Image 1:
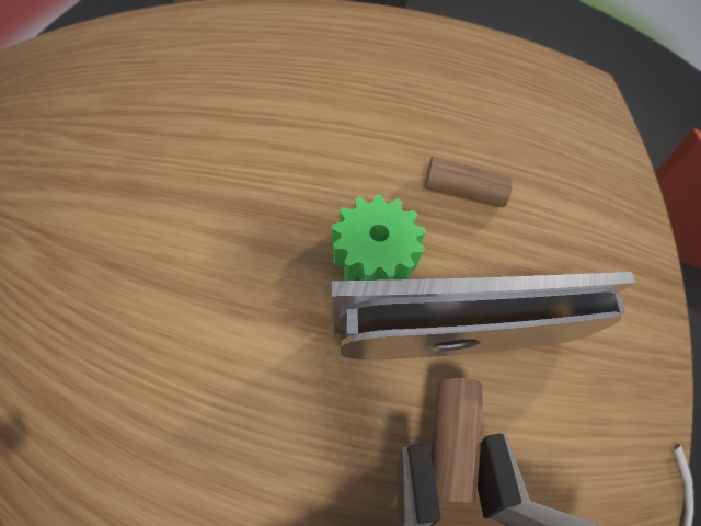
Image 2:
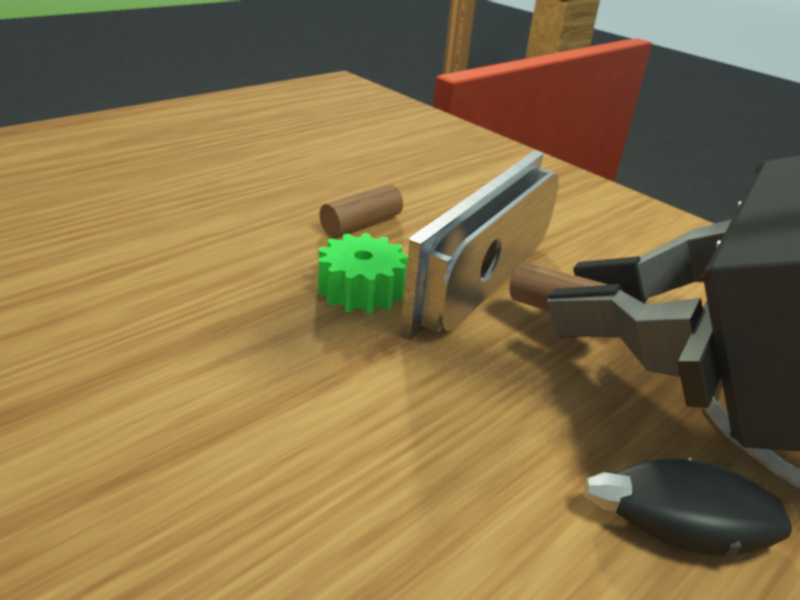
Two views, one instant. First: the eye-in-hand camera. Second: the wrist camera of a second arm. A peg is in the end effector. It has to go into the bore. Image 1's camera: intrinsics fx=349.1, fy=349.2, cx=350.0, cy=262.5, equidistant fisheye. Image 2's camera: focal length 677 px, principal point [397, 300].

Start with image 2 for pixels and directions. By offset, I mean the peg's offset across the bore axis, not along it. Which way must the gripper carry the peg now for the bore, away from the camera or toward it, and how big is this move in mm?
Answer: Toward the camera, 5 mm.
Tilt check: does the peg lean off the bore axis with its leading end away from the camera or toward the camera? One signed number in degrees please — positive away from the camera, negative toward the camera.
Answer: 16
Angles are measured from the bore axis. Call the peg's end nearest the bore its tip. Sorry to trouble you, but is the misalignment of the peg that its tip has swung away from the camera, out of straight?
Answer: Yes
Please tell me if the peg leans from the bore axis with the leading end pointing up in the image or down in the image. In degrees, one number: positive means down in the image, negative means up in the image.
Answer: 3
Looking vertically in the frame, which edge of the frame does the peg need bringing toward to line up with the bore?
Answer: The top edge
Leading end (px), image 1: [459, 385]
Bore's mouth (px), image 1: [454, 345]
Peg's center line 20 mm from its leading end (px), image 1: [456, 443]
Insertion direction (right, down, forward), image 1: [-0.03, -0.90, 0.43]
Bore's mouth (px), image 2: [491, 259]
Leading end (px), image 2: [521, 281]
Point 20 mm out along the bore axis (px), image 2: [538, 277]
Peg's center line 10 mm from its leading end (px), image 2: [542, 288]
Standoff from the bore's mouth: 13 mm
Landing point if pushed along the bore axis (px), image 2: [491, 270]
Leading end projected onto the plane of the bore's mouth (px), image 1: [456, 349]
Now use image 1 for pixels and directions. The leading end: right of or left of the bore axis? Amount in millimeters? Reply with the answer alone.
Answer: 0 mm
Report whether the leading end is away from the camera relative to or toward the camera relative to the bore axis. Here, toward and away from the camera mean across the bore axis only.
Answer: Away
